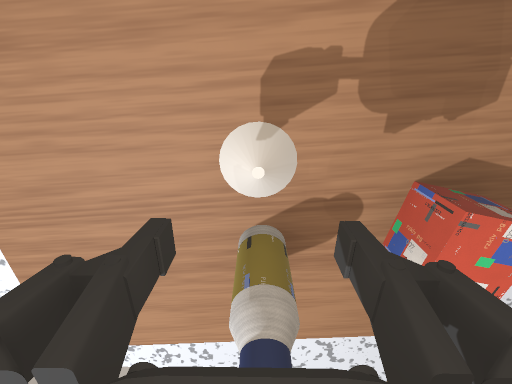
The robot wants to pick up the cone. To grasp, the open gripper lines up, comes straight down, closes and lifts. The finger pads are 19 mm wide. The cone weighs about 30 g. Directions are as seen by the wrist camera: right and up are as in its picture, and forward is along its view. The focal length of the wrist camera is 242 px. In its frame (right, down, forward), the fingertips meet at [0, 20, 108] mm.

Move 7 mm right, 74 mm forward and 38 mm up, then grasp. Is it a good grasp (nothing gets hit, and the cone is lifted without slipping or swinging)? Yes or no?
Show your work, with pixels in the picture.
Open fingertips: [216, 167] and [312, 169]
Their height above the table: 16 mm
Way in: clear.
The fingers overlap it by 11 mm from their tips.
They meet a corner or a slope.
That's too steep for friction to hold.
Answer: No
